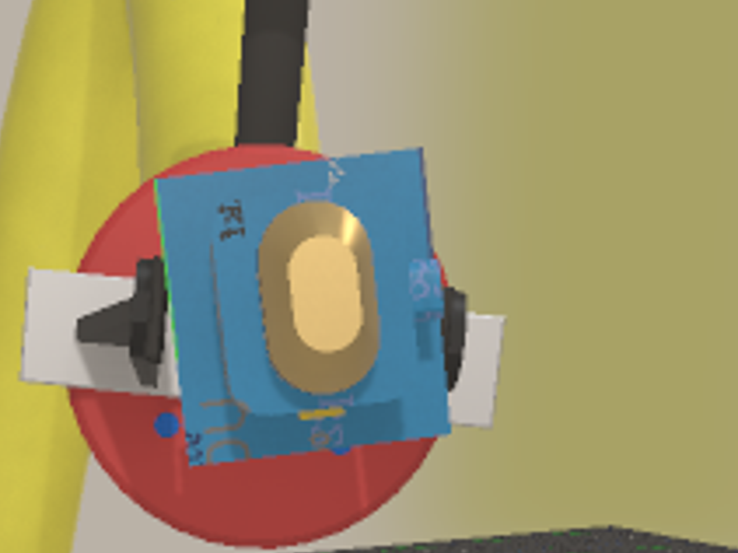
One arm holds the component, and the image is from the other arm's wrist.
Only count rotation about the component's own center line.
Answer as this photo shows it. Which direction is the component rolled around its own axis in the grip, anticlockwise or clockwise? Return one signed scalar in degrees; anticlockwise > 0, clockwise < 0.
12
